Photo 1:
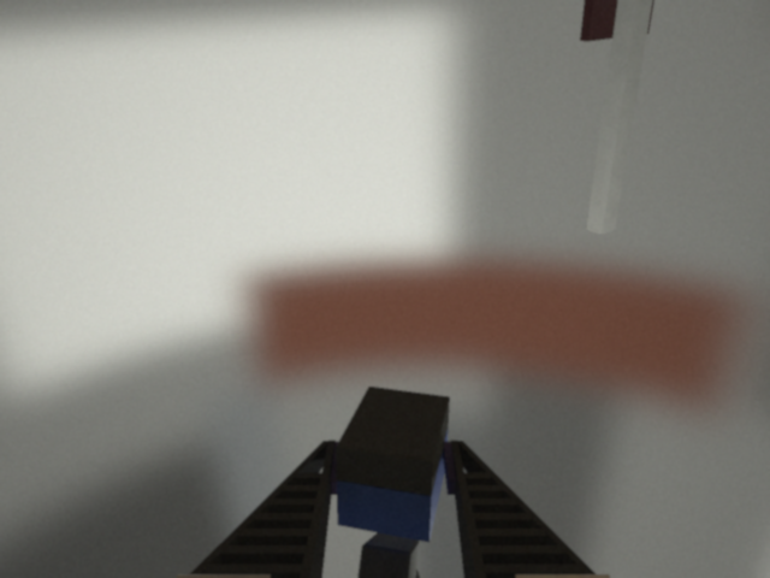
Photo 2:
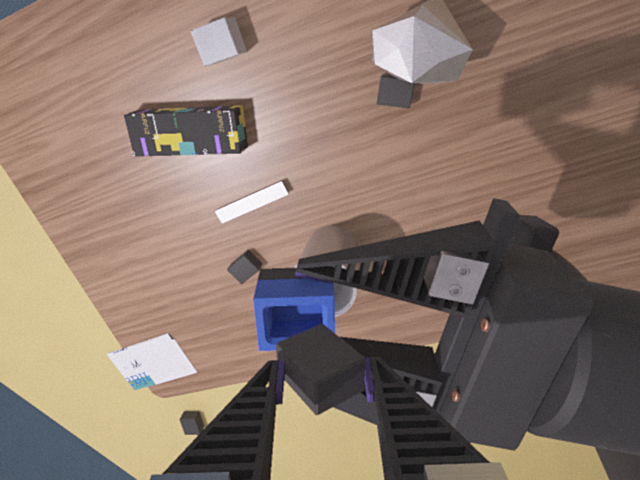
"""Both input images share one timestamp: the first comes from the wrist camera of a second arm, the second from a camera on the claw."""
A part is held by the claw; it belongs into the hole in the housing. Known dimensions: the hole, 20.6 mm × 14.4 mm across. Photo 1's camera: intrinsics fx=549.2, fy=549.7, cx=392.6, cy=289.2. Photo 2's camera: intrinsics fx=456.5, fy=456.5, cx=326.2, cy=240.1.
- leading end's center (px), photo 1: (392, 541)
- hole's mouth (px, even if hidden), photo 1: (395, 493)
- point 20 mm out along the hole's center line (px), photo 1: (394, 550)
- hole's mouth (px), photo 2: (295, 324)
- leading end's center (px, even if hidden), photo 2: (300, 347)
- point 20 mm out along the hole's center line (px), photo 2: (293, 358)
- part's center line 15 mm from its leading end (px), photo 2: (324, 371)
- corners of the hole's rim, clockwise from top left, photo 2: (266, 309), (322, 307), (323, 338), (270, 340)
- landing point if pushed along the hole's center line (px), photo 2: (301, 323)
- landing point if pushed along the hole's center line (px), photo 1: (393, 499)

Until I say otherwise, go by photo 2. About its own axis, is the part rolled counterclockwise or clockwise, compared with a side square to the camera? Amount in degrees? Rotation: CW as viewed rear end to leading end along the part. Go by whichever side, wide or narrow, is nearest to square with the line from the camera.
32.8° clockwise

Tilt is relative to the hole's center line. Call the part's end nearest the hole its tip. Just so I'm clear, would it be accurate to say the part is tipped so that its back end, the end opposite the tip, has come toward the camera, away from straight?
Yes

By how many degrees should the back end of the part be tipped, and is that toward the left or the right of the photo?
33.4°, toward the left.

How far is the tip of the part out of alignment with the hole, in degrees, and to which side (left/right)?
33.4 degrees, left

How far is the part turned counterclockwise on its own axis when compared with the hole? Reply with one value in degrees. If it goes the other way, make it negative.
-0.5

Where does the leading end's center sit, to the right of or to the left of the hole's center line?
right

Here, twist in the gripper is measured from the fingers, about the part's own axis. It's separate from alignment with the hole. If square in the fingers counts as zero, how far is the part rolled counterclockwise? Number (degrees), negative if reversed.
0.0
